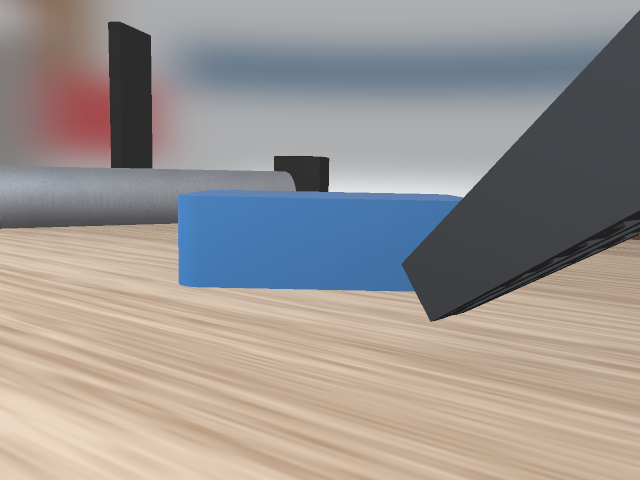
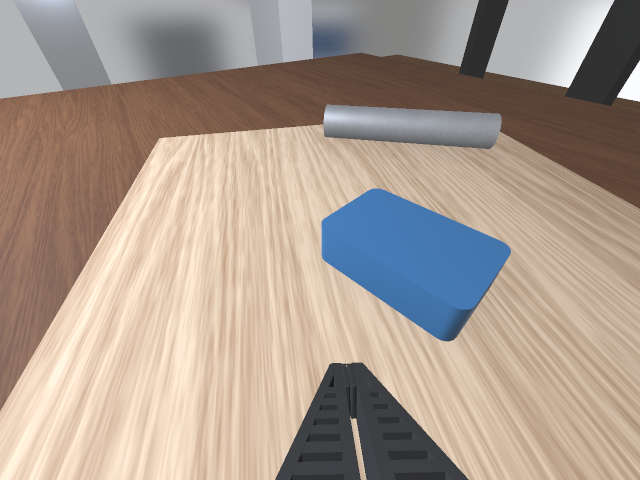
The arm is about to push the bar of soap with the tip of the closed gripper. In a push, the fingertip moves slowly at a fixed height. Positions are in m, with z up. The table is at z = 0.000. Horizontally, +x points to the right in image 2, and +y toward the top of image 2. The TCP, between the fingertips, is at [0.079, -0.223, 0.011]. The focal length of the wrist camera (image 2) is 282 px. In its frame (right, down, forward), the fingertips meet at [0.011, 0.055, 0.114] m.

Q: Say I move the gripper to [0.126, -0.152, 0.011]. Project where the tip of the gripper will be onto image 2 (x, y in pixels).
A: [416, 253]

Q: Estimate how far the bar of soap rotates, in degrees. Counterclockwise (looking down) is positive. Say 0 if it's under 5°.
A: 23

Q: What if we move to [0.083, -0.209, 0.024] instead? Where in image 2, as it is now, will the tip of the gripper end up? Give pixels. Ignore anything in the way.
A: [353, 329]

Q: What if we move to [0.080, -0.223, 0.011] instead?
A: [348, 377]
